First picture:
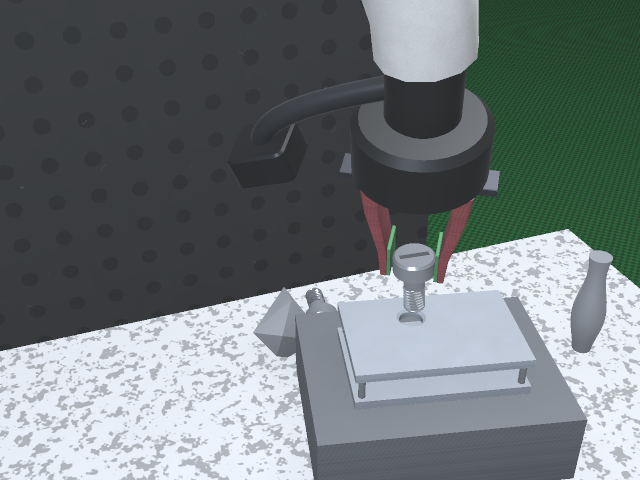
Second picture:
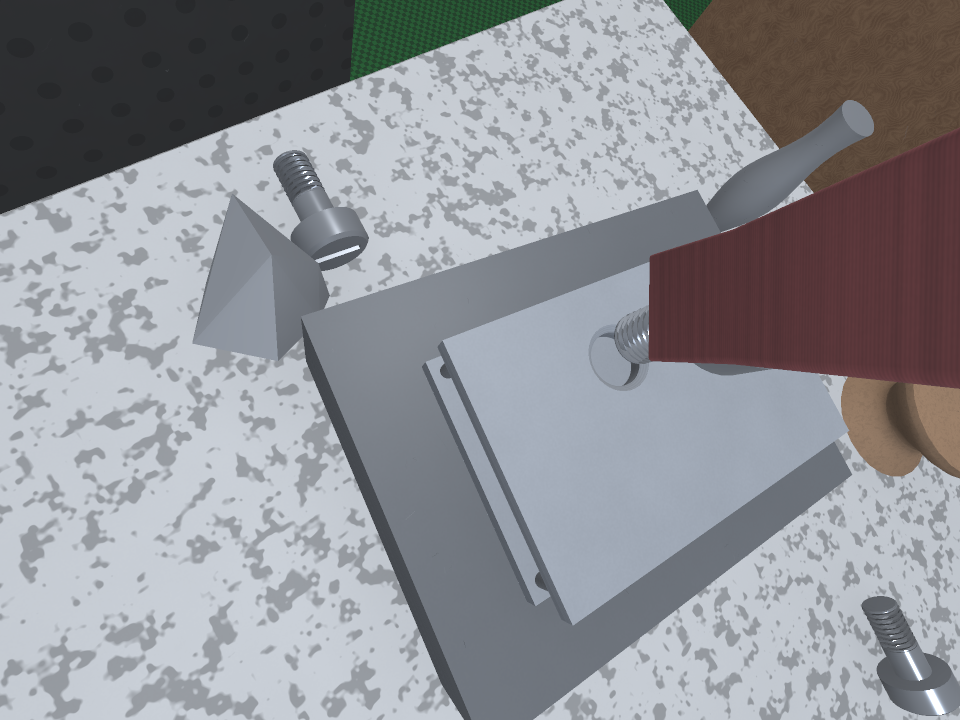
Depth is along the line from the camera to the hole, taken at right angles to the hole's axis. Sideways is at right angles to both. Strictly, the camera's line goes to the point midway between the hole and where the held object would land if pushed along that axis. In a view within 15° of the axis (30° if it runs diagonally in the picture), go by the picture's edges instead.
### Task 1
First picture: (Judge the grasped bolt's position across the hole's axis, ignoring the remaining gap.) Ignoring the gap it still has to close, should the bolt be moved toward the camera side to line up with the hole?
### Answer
Yes
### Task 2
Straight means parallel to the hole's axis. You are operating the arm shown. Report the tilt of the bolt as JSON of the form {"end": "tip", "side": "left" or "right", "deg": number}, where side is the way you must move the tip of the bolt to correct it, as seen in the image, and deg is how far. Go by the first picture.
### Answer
{"end": "tip", "side": "left", "deg": 3}
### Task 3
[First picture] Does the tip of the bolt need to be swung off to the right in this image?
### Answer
No.
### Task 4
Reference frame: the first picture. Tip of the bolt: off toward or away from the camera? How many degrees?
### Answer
Away, 6°
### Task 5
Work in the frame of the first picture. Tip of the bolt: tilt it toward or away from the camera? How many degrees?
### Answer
Toward, 6°
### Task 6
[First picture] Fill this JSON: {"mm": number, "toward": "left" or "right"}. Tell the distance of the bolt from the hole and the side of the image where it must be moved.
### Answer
{"mm": 2, "toward": "left"}
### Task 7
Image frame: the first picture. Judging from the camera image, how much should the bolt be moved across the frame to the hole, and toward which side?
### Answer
2 mm toward the left
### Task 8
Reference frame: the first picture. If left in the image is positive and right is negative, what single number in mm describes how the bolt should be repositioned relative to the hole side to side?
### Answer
+2 mm
